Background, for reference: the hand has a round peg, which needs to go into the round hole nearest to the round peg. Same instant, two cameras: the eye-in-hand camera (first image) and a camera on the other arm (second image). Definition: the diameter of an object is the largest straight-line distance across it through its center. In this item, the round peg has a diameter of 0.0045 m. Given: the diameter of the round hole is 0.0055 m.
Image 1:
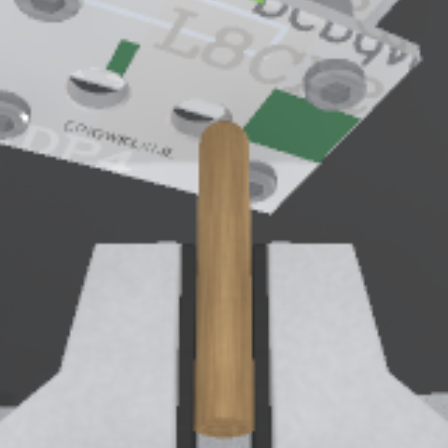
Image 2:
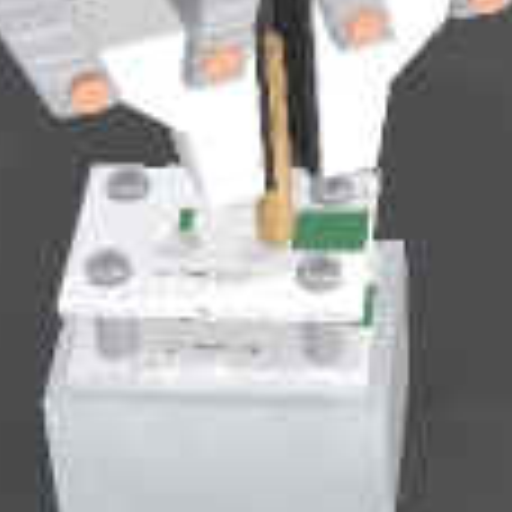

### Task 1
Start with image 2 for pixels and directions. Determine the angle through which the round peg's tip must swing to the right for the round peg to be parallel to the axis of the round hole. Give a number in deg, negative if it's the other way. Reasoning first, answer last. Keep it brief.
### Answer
Tip at (276, 242)
10 mm back along its center line: (272, 177)
If it were straight, that would be at (272, 177)
The difference has a component of 0.0 px to the right
At about 8.36 px/mm, that's 0.0 / 8.36 = 0.0 mm
Its back end leans asin(0.0 / 10) = 0° that way
Answer: 0
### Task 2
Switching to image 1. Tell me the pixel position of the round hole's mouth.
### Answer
(199, 121)
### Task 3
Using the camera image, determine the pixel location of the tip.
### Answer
(223, 126)
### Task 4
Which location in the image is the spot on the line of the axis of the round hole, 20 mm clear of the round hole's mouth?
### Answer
(196, 313)
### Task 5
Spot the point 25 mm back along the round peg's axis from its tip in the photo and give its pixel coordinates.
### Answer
(223, 376)
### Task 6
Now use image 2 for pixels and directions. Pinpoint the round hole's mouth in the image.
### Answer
(257, 245)
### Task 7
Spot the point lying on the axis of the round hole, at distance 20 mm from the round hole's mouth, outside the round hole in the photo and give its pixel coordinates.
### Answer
(247, 112)
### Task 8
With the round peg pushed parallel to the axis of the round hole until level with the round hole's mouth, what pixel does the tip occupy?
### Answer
(276, 243)
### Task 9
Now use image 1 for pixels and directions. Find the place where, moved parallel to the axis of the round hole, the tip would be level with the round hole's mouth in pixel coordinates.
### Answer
(223, 125)
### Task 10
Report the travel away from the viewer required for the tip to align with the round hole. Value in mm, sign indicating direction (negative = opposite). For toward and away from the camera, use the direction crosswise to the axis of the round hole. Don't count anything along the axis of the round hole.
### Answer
-0.6
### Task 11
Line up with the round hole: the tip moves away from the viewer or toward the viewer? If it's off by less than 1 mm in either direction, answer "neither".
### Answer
neither
